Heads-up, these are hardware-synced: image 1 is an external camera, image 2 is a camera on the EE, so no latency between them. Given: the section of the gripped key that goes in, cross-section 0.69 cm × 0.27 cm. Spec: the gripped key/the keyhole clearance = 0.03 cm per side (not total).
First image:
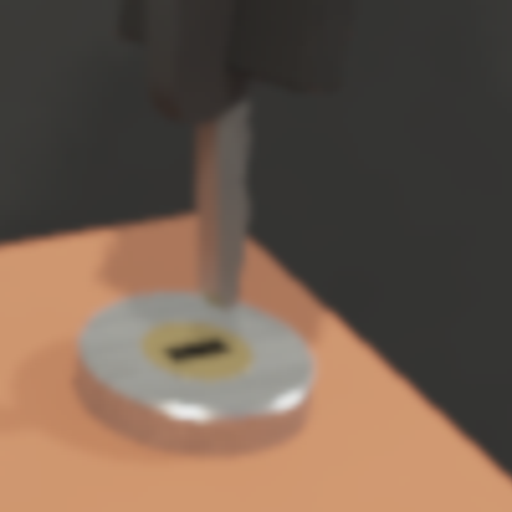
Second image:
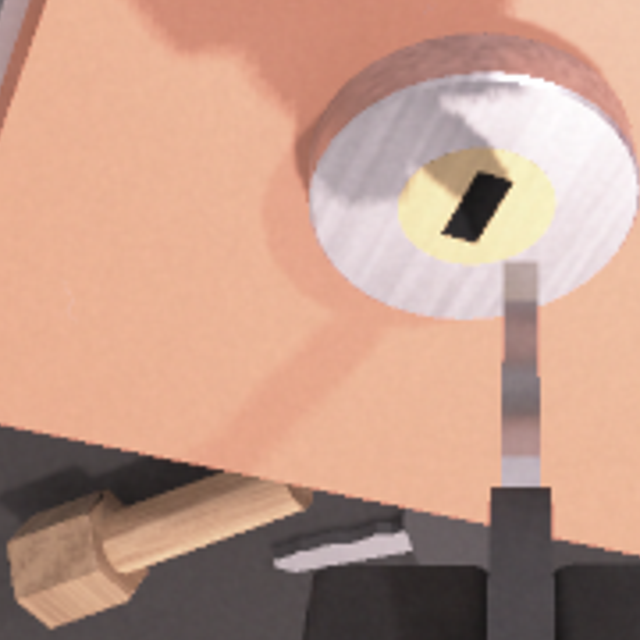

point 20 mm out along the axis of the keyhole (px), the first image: (216, 192)
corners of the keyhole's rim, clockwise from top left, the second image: (478, 169), (515, 180), (476, 243), (440, 234)
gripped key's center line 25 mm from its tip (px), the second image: (520, 553)
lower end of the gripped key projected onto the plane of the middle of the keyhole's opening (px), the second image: (512, 207)
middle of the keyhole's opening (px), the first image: (197, 350)
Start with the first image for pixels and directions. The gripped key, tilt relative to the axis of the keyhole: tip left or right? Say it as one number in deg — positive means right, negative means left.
6
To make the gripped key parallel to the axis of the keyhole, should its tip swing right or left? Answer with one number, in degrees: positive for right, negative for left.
-6
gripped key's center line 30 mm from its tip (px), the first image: (225, 59)
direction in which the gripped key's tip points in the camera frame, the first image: [0.01, 0.97, 0.24]
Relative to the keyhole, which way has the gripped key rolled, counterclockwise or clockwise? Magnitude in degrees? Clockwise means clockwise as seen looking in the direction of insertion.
counterclockwise, 26 deg
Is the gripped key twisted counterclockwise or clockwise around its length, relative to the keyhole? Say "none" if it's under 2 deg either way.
counterclockwise
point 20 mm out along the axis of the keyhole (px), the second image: (497, 398)
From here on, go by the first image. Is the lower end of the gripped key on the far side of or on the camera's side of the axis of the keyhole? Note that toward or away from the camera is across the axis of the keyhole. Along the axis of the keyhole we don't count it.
camera's side
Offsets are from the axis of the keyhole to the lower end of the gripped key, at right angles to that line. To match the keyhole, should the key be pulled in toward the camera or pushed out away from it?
Pushed out
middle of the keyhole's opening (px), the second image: (477, 207)
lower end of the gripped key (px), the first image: (223, 304)
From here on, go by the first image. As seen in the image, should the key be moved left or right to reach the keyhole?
Left
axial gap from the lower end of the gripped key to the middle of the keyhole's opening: 7.2 mm
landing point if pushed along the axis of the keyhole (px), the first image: (216, 361)
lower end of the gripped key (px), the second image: (520, 270)
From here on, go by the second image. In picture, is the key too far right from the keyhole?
Yes
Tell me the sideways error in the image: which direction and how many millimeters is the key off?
Right, 2.9 mm
